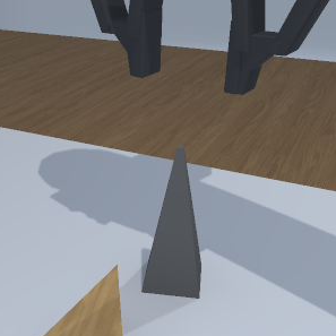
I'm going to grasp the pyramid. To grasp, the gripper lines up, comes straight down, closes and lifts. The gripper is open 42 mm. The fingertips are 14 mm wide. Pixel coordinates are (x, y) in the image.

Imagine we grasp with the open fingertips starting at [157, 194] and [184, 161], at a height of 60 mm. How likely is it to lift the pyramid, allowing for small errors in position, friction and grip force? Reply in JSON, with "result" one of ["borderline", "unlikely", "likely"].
{"result": "likely"}
